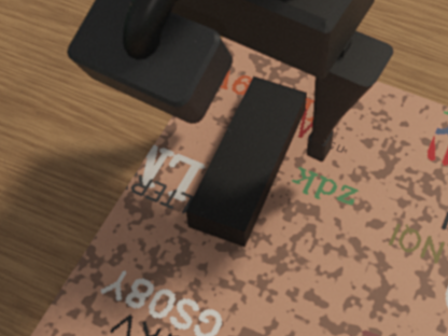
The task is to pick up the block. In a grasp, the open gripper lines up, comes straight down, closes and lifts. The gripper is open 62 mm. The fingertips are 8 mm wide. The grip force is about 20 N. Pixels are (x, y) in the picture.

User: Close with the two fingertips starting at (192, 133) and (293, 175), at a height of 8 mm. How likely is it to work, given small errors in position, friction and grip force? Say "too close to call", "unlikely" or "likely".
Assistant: likely
